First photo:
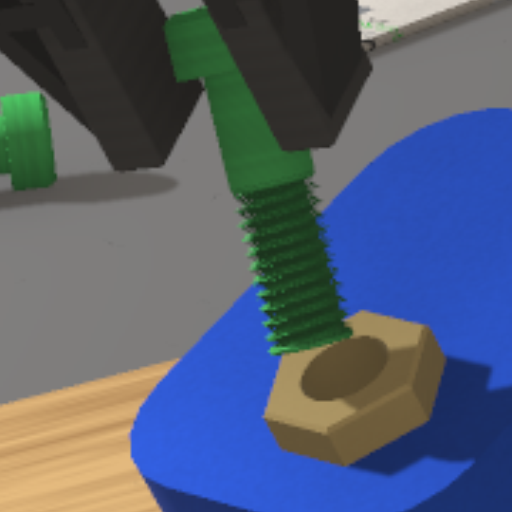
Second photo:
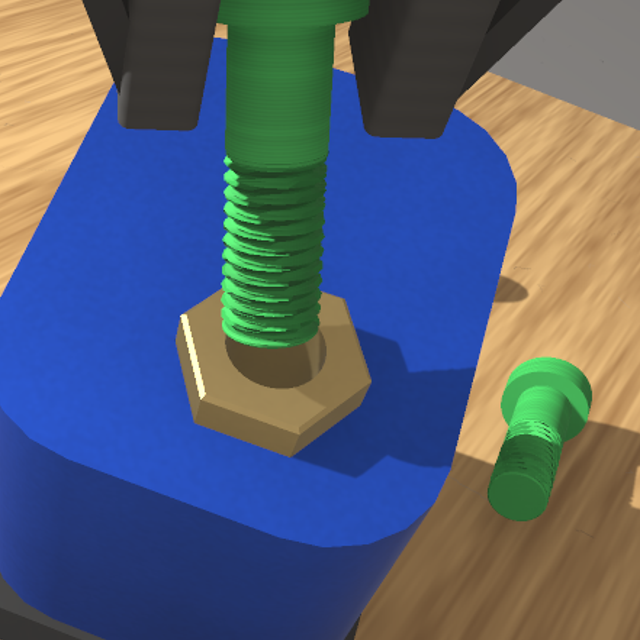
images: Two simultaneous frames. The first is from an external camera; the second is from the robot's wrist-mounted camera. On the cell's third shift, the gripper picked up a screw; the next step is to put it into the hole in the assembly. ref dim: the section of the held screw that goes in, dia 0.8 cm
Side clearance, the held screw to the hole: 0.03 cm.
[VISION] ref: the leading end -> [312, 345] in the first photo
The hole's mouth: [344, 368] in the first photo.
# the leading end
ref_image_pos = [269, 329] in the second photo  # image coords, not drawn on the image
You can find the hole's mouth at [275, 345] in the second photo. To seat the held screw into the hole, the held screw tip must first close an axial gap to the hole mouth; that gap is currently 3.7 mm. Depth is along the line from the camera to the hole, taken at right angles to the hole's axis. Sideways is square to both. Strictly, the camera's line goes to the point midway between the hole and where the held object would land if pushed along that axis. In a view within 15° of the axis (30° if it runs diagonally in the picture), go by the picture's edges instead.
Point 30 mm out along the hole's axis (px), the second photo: [361, 90]
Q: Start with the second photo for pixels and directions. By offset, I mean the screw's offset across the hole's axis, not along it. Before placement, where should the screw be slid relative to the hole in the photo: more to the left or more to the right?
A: It should be slid more to the right.
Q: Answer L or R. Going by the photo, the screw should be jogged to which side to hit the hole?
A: R
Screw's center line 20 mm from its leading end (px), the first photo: [259, 125]
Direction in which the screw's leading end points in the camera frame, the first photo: [0.24, 0.97, 0.05]
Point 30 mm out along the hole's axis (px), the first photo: [206, 112]
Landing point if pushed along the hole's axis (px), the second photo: [261, 353]
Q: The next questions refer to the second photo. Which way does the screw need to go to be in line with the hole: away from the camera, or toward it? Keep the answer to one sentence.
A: It needs to go away from the camera.
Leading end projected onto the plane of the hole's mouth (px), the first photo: [329, 376]
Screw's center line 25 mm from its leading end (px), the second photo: [281, 16]
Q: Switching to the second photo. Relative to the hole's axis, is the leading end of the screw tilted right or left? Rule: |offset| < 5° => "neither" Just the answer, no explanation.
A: Right
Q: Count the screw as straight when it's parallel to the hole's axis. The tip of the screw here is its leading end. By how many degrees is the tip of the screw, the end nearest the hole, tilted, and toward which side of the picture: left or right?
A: 14° to the right
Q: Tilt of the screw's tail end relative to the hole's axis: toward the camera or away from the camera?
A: Away
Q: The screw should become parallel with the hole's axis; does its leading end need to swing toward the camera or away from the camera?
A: Away
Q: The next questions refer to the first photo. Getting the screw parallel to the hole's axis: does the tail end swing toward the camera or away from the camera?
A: Toward
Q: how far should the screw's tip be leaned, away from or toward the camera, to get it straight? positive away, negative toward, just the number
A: +28°
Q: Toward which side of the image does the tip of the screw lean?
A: Left
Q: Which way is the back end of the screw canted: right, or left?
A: It's canted right.
